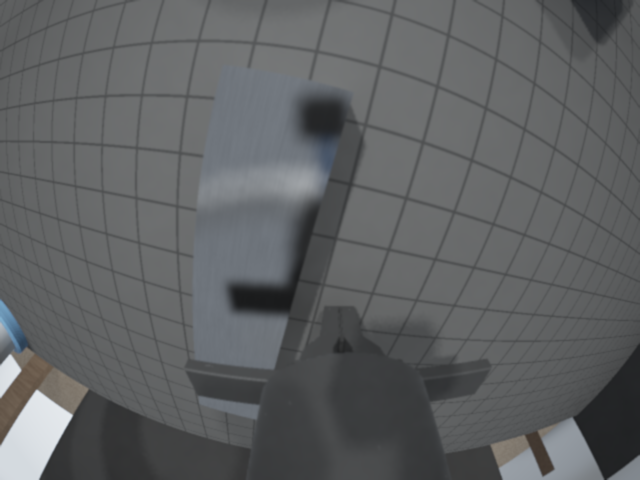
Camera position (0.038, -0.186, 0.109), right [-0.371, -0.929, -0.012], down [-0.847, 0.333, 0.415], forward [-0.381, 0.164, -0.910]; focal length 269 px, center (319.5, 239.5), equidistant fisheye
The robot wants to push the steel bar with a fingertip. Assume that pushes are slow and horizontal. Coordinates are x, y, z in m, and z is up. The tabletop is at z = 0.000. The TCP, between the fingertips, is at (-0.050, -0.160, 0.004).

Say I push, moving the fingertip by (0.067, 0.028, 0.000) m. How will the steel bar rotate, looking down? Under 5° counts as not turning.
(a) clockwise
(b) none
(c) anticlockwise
c
